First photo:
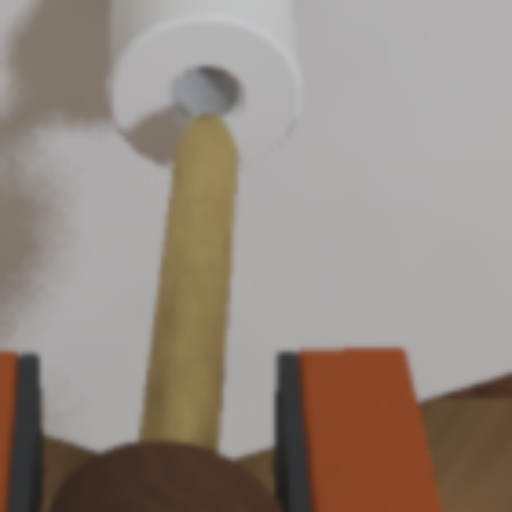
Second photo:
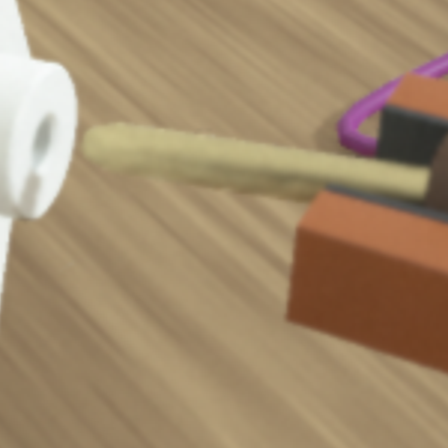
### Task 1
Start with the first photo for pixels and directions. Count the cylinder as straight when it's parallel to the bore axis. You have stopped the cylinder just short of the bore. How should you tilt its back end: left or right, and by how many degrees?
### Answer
Right, 5.3°
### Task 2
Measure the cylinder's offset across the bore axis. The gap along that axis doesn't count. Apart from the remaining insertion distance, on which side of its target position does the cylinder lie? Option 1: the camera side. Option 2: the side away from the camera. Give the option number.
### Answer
1
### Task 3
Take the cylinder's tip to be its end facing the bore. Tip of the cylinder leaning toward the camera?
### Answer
No
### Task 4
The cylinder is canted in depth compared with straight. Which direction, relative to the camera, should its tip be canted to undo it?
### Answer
Toward the camera
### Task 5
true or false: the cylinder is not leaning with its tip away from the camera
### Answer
false
